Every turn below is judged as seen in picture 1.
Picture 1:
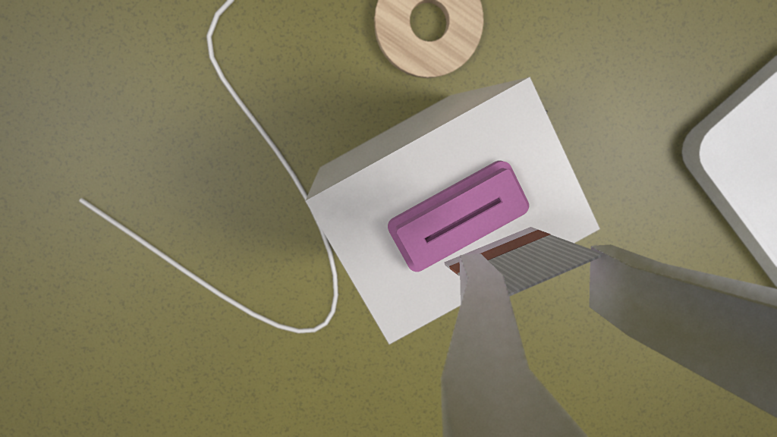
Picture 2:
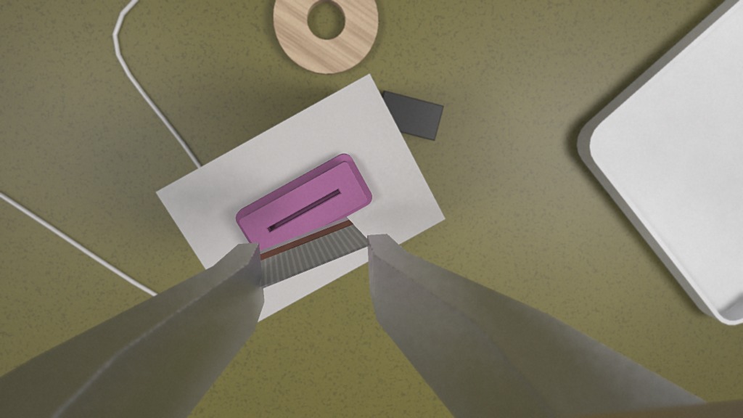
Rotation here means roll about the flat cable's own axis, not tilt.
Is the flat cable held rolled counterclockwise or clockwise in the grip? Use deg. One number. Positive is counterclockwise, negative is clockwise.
16.5
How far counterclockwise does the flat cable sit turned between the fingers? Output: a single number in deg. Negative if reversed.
16.5
